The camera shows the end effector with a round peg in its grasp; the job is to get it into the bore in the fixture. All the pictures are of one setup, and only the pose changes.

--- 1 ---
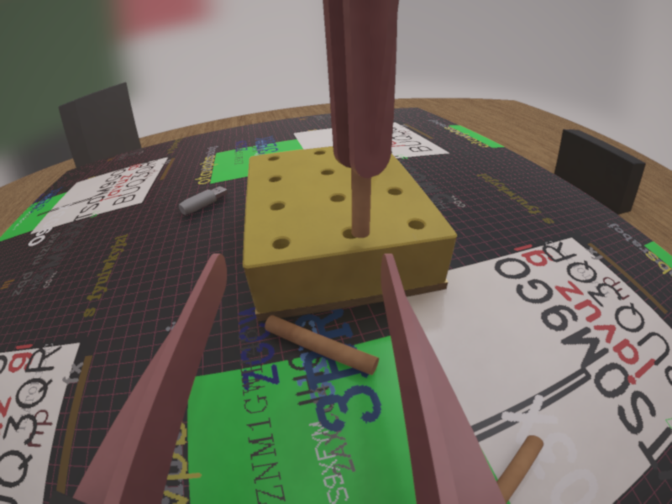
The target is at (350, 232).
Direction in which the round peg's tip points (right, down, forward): [0.05, 0.76, 0.65]
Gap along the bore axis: 6 mm

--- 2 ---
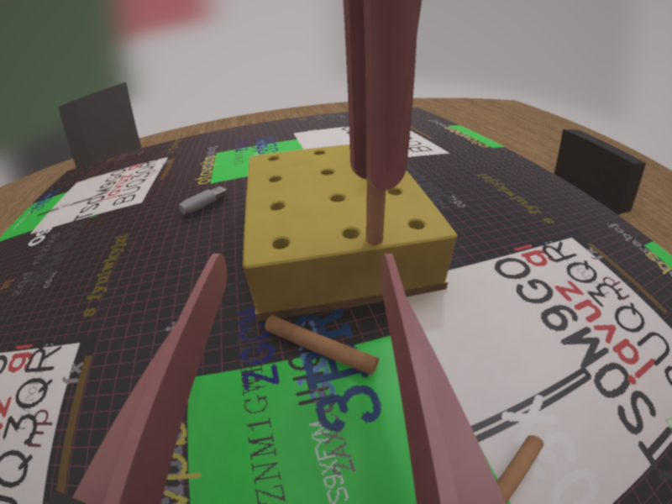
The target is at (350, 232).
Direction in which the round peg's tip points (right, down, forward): [0.06, 0.73, 0.68]
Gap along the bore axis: 0 mm

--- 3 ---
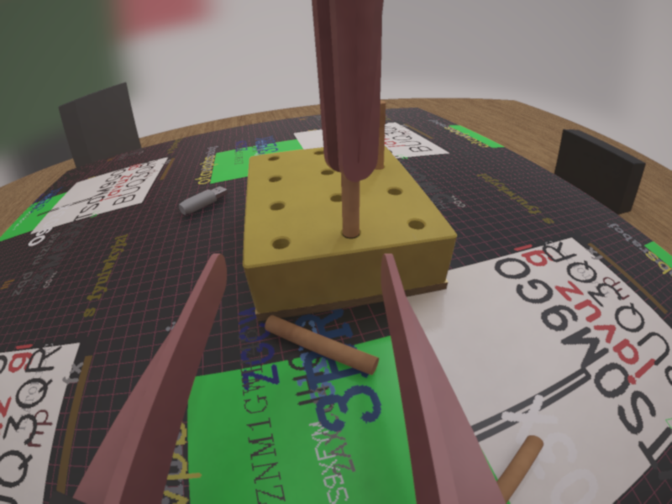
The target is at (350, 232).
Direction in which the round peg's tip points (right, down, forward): [0.05, 0.76, 0.65]
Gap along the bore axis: 0 mm
